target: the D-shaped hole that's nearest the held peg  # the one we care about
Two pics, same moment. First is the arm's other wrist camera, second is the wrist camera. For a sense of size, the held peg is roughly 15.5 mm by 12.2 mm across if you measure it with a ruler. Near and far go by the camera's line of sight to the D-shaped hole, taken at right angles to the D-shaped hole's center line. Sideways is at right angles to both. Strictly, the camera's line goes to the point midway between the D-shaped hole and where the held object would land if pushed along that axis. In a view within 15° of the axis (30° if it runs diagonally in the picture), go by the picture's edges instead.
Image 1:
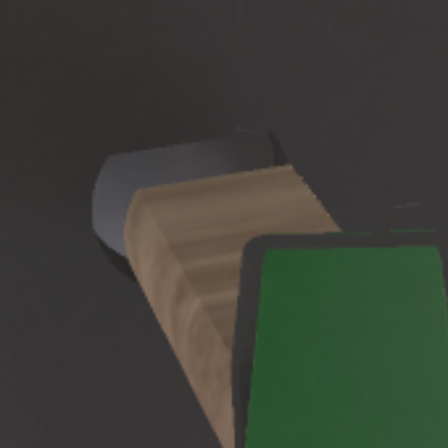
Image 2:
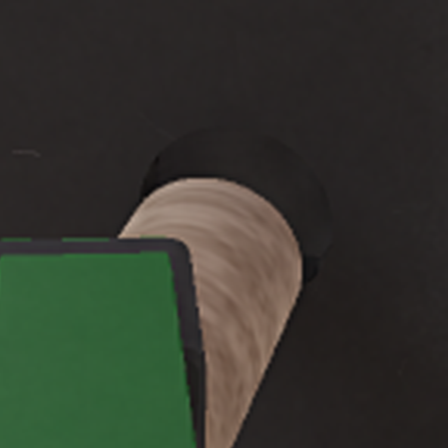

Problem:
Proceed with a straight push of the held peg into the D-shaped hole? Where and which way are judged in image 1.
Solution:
Not yet. Shift the held peg 0.8 mm toward the bottom of the picture. Then slide it straight in.
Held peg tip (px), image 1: (217, 225)
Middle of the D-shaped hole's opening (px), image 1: (194, 201)
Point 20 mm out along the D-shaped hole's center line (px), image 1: (262, 311)
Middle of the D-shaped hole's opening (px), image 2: (234, 218)
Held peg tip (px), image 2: (212, 261)
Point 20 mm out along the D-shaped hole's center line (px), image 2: (173, 330)
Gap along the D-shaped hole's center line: 6.7 mm
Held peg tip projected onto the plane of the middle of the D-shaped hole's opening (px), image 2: (231, 227)
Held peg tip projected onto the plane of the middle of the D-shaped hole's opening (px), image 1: (196, 192)
